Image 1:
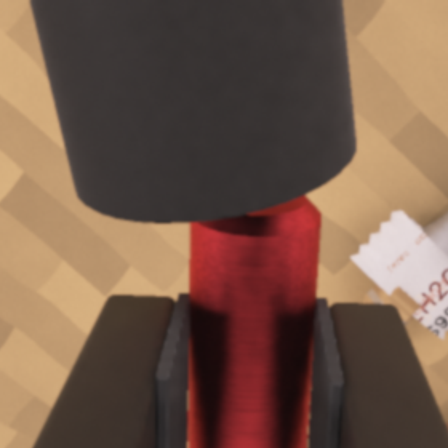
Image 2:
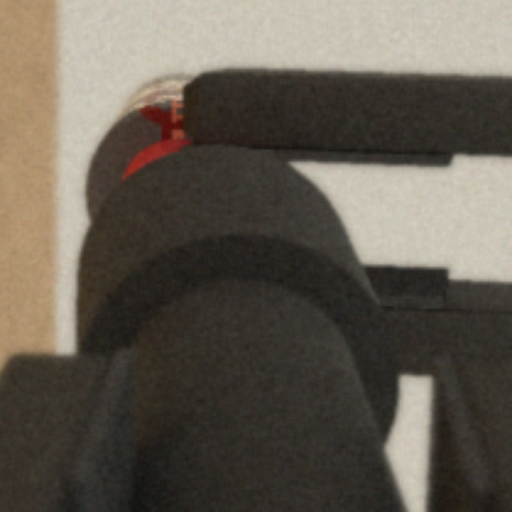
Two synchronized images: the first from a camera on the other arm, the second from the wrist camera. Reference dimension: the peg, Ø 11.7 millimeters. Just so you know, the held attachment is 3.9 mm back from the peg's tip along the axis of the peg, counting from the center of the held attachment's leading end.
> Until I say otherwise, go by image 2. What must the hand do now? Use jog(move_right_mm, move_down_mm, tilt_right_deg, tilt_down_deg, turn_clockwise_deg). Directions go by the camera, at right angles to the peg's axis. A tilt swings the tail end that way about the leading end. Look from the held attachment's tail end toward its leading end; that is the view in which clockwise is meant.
jog(-3.6, -3.6, -3, -10, 0)
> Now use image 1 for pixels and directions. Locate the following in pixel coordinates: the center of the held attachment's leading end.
(215, 165)
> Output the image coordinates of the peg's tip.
(256, 197)
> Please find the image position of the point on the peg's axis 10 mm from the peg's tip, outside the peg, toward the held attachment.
(260, 82)
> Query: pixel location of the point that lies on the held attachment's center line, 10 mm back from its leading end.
(195, 45)
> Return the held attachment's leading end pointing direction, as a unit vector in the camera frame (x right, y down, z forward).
[0.14, 0.83, 0.53]
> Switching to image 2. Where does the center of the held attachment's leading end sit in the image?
(216, 282)
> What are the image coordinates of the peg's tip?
(173, 234)
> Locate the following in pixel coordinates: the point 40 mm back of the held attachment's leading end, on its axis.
(256, 480)
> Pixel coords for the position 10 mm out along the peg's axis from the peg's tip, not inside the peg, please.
(172, 249)
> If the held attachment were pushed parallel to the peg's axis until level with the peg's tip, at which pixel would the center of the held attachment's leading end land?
(216, 276)
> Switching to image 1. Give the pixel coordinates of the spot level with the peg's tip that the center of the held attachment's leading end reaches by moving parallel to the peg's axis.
(214, 210)
